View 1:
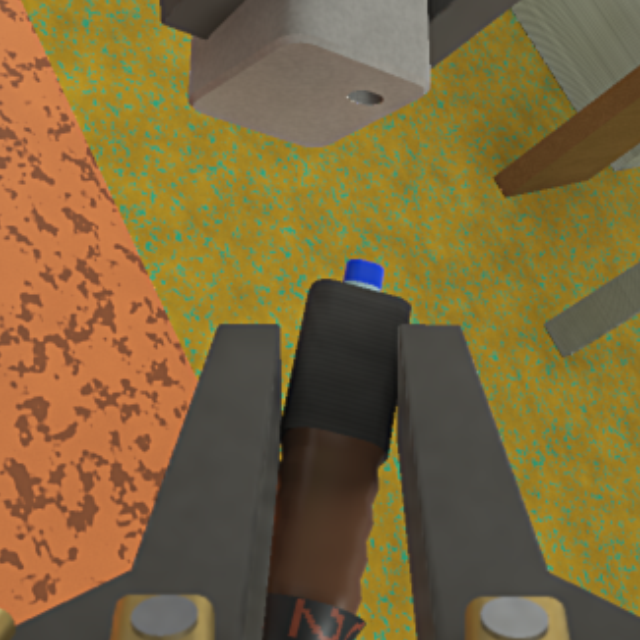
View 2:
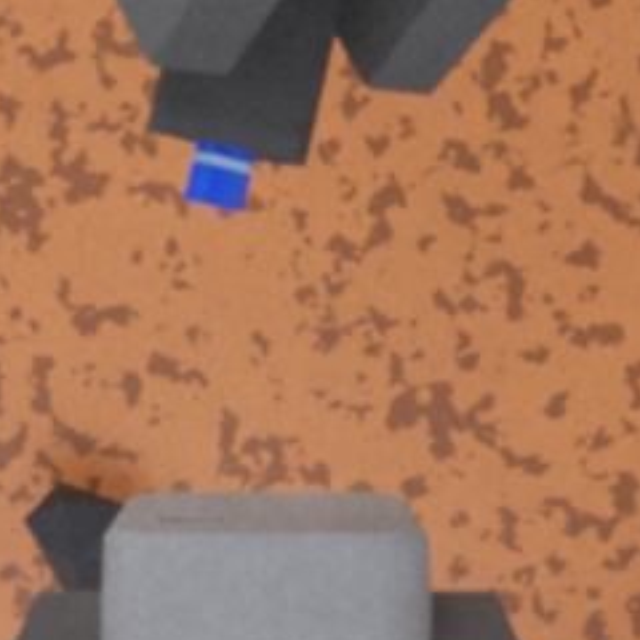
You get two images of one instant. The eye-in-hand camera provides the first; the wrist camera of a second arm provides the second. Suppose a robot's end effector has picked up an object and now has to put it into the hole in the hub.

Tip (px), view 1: [365, 266]
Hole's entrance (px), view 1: [365, 98]
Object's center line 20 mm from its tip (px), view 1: [337, 421]
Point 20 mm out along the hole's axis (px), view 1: [367, 238]
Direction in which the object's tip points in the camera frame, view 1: [0.18, -0.80, 0.57]
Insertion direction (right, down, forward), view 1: [0.01, -0.89, 0.46]
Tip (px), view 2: [213, 205]
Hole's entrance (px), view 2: [192, 519]
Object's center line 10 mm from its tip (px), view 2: [241, 81]
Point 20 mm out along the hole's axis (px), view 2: [192, 264]
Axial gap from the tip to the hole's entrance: 2.45 cm
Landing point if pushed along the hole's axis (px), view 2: [212, 522]
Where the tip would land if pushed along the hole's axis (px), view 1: [363, 90]

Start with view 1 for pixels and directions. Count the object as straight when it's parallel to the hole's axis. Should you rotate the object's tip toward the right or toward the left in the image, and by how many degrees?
Toward the left, 10°

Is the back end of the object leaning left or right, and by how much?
Left, 10°

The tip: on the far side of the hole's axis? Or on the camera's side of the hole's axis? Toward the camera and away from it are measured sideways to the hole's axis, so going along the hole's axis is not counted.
Camera's side

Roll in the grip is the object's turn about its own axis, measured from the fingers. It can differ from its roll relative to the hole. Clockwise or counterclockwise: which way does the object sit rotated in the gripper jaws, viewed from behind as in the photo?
Clockwise

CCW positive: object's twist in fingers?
-13°

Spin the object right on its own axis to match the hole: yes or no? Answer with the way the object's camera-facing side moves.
Yes

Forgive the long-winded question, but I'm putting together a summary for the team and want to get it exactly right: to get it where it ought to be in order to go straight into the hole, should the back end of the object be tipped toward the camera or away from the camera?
Away

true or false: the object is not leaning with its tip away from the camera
false

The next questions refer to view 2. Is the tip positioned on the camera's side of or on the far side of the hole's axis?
Camera's side

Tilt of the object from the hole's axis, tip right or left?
Left

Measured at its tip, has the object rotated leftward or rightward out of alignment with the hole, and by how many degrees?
Leftward, 13°
